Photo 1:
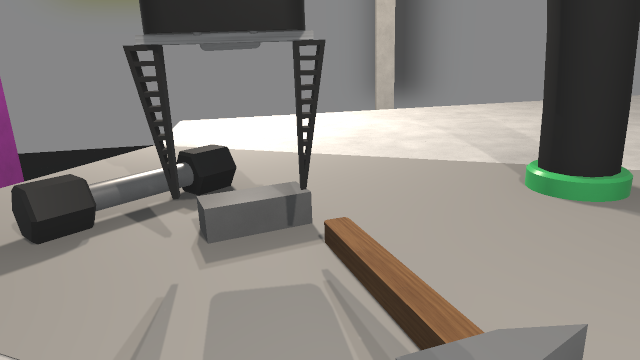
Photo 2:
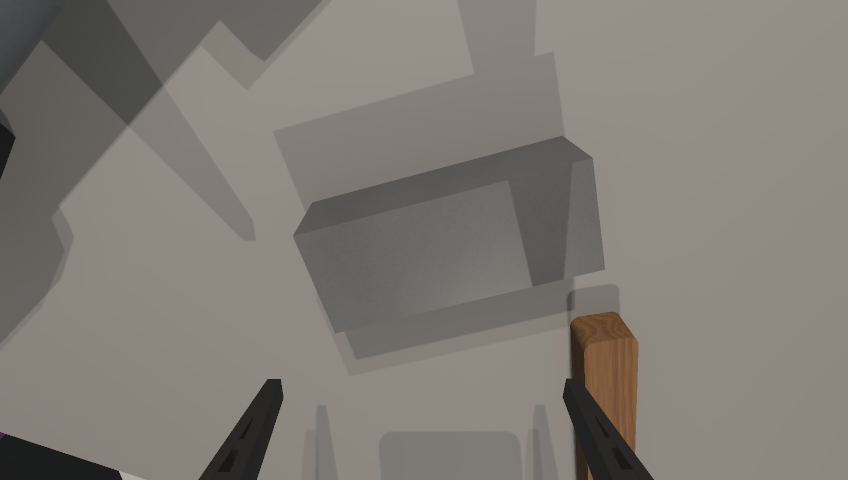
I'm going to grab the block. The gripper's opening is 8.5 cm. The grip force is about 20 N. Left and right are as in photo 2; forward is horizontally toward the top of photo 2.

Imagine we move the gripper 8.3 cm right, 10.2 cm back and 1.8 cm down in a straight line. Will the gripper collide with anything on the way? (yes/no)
no
